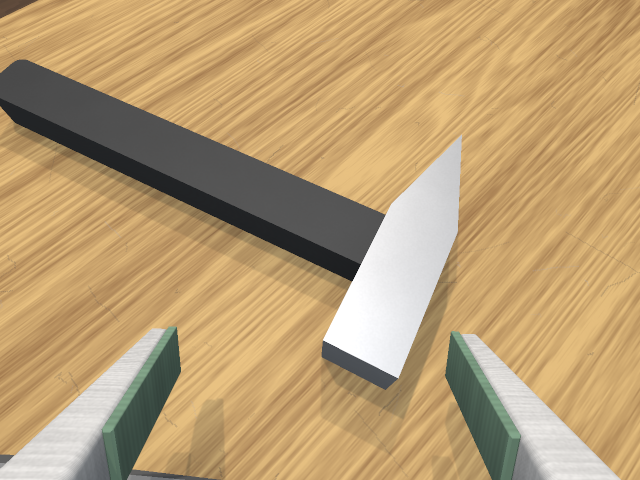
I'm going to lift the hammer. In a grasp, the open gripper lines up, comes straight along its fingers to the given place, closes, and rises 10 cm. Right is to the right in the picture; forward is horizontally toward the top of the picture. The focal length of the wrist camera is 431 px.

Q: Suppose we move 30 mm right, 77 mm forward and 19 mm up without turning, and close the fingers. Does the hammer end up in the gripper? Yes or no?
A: No

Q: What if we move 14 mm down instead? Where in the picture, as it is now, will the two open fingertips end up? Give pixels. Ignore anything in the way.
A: [193, 359] and [436, 363]
